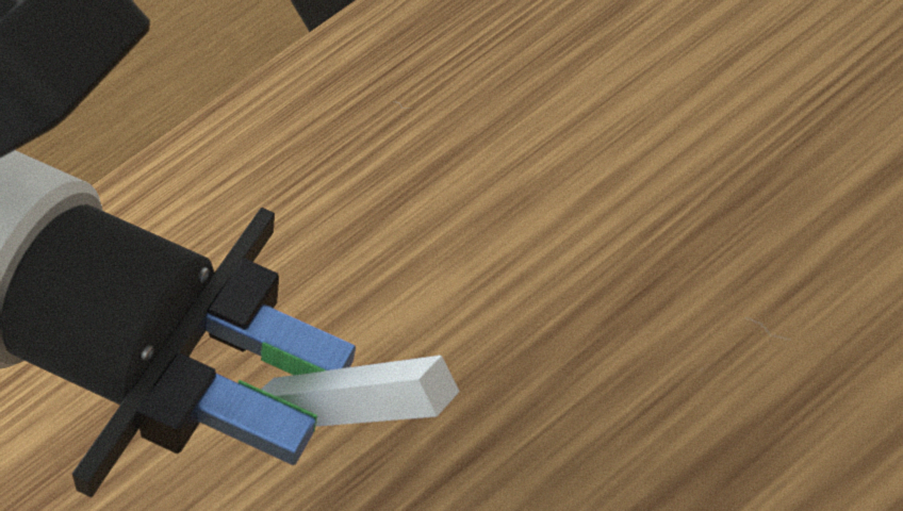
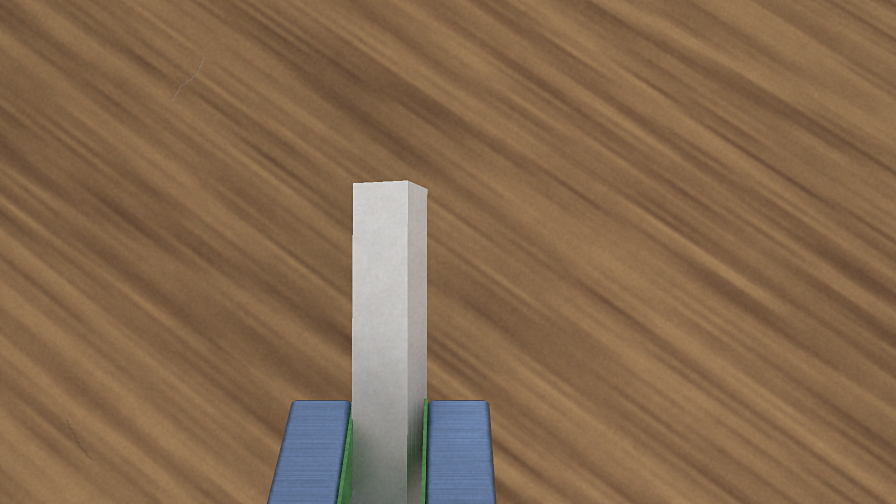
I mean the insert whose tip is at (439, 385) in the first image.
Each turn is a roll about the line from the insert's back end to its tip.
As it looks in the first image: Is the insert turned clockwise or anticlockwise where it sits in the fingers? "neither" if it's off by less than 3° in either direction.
clockwise
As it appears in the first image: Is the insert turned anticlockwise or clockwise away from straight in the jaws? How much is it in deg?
17° clockwise
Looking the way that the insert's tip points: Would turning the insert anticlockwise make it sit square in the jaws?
no
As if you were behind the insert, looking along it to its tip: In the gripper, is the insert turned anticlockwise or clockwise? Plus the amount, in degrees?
17° anticlockwise
